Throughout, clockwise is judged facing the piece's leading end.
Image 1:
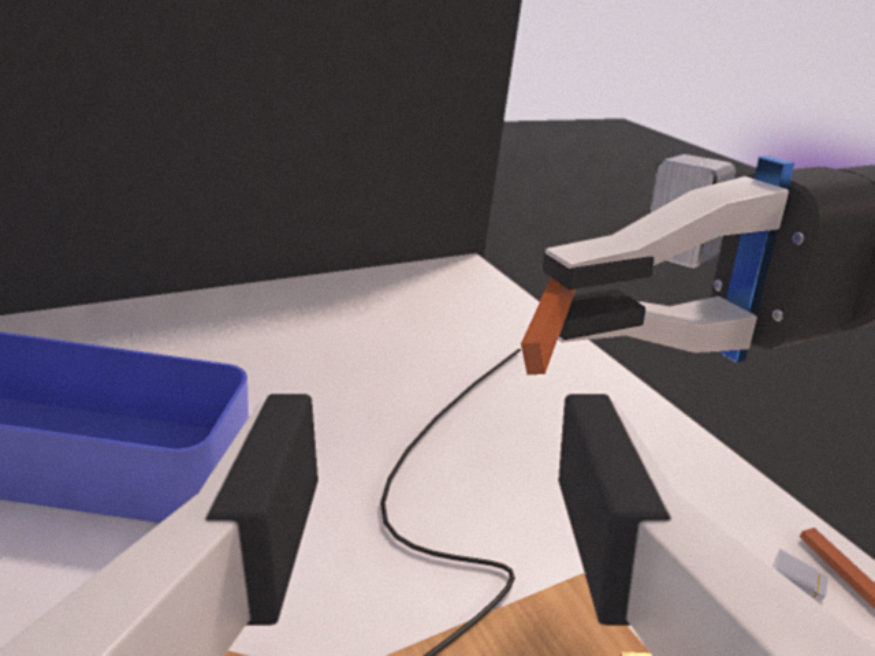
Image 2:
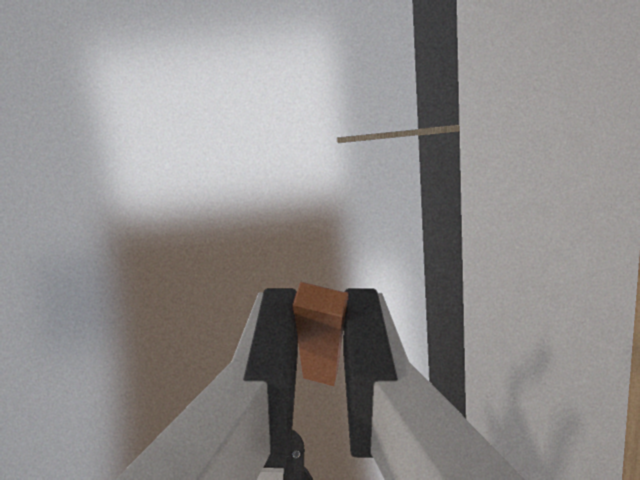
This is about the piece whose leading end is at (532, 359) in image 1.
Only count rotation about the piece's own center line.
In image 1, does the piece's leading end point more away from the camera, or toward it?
Toward
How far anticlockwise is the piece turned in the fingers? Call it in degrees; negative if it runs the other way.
+15
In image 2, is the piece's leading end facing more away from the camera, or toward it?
Away
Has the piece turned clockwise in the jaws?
No
